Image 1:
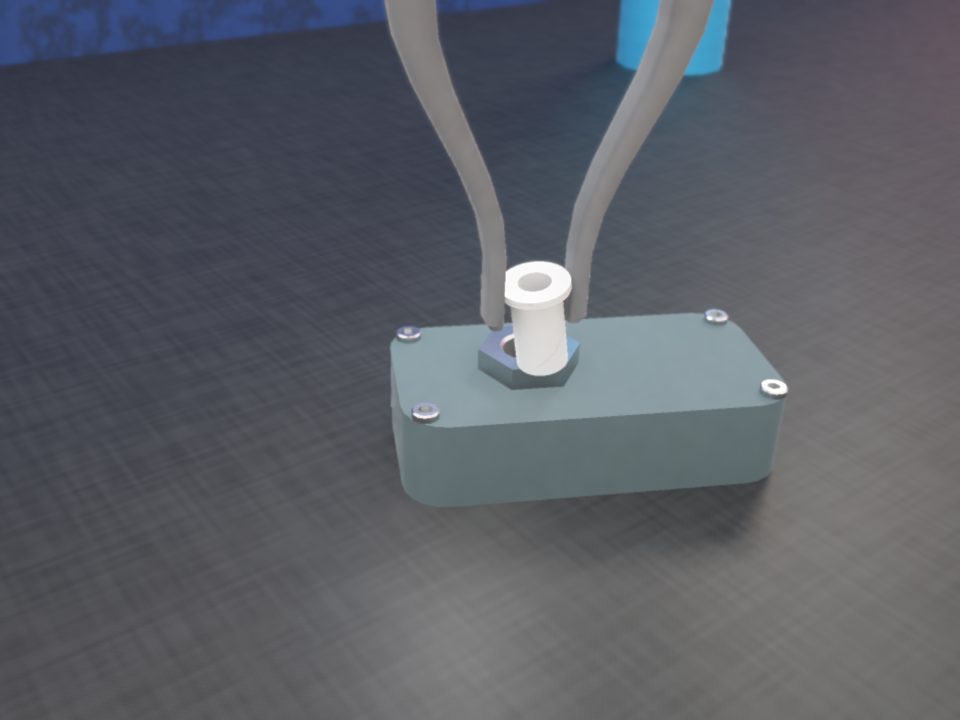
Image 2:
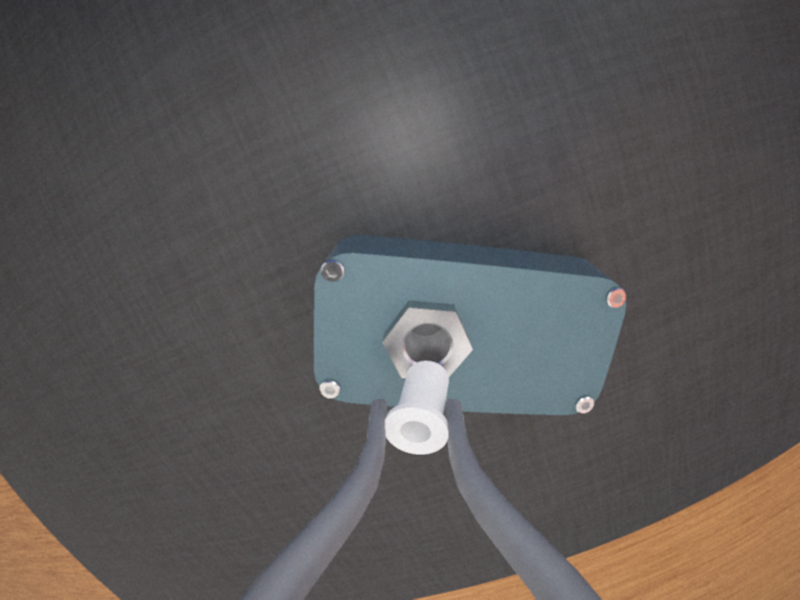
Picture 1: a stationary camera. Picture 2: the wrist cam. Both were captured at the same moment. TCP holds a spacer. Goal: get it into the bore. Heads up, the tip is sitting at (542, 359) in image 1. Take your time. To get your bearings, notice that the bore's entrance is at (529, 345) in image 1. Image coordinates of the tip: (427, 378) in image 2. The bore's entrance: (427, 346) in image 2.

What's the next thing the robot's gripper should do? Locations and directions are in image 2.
Tilt the spacer's tail end 10 degrees right and 6 degrees closer to the camera, pivoting on its tip. Move the spacer 0.7 mm right and 10.1 mm closer to the camera. Then guide it straight in.
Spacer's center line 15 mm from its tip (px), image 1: (537, 310)
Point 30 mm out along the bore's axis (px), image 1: (535, 237)
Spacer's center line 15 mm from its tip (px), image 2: (420, 411)
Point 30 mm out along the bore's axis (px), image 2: (432, 404)
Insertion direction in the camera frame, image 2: [0.00, -0.36, 0.93]
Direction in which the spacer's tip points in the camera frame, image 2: [0.17, -0.46, 0.87]
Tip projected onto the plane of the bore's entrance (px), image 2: (427, 375)
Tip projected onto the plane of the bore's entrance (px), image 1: (542, 364)
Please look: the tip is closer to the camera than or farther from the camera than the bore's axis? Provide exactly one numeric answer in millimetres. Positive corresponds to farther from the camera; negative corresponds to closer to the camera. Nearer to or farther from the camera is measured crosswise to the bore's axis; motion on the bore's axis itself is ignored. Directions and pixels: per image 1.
-9.5
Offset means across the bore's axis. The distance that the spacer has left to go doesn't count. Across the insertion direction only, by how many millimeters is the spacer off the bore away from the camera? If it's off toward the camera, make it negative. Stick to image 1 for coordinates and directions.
-9.5 mm
